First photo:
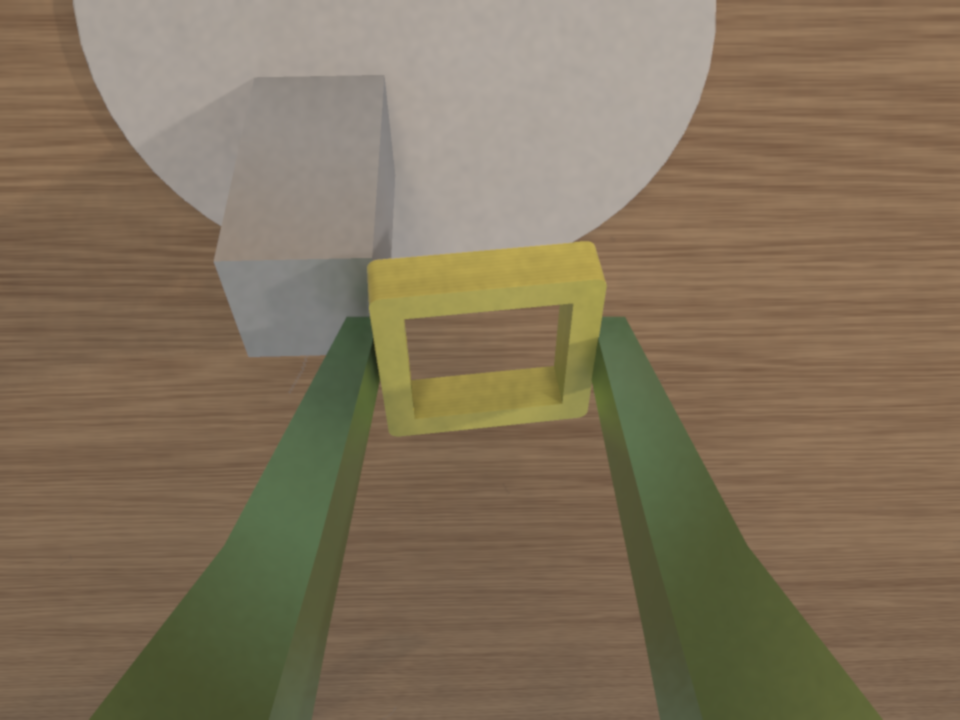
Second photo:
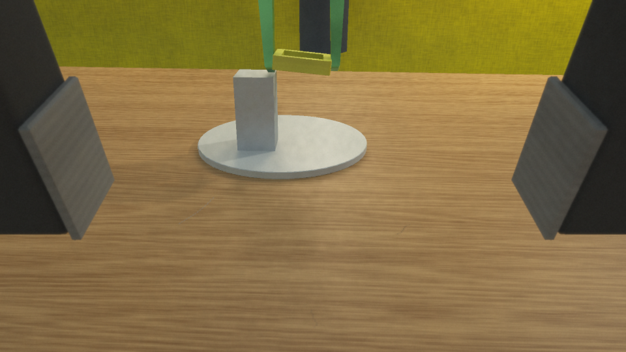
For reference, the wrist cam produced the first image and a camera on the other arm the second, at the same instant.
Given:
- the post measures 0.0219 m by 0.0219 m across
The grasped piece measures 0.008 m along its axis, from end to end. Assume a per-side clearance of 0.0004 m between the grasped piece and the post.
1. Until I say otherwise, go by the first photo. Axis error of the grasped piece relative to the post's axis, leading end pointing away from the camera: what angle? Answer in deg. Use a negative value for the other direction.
3
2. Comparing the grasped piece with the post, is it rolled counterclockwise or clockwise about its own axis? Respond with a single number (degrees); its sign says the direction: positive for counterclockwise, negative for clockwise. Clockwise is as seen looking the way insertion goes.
0
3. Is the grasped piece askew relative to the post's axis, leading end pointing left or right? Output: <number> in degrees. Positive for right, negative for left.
-5
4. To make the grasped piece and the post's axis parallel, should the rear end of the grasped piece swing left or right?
left
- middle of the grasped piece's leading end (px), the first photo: [482, 325]
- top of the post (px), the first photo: [306, 310]
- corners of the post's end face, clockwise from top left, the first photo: [213, 261], [372, 257], [386, 353], [248, 357]
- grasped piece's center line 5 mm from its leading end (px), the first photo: [486, 351]
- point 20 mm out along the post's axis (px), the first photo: [291, 424]
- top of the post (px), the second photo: [255, 73]
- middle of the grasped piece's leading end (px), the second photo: [301, 68]
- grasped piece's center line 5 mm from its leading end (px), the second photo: [302, 59]
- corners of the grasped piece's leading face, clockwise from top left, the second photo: [276, 61], [328, 67], [330, 76], [271, 69]
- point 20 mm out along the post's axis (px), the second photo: [254, 36]
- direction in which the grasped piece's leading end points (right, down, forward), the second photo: [-0.10, 0.92, 0.38]
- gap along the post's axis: 3 mm
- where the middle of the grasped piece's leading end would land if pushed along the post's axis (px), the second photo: [301, 74]
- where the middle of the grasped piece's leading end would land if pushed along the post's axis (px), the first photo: [482, 309]
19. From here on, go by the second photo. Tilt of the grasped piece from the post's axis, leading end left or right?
left
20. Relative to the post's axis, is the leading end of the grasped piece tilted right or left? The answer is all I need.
left
